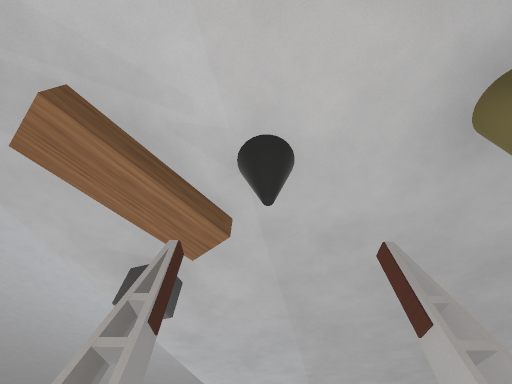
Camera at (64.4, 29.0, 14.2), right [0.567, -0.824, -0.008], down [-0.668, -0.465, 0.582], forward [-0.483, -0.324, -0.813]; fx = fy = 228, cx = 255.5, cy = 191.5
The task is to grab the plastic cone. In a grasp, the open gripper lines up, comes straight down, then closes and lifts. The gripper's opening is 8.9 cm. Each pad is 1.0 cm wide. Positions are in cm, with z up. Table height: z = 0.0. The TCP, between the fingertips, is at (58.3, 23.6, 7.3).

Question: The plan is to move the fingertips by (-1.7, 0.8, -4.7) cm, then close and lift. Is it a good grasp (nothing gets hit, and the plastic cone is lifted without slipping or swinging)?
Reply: No.

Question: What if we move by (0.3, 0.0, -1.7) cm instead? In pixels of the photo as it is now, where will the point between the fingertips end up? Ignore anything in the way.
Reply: (281, 219)

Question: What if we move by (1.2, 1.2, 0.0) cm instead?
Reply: (274, 220)

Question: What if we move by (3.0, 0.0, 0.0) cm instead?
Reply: (327, 205)

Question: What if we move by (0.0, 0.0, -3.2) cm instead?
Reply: (276, 204)

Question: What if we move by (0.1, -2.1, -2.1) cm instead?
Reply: (308, 232)

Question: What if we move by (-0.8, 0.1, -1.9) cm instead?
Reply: (267, 228)

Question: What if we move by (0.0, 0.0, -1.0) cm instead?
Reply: (278, 231)

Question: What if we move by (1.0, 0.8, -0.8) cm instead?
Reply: (278, 215)
